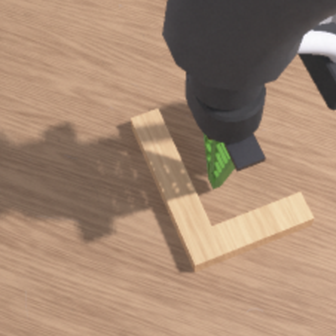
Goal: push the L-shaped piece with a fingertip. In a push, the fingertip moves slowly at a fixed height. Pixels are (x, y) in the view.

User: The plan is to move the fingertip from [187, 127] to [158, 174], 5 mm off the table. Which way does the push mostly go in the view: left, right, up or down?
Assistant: down

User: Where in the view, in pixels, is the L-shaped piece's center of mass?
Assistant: [206, 201]

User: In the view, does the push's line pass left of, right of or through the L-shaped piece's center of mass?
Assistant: Left of it

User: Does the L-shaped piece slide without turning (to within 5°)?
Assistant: No
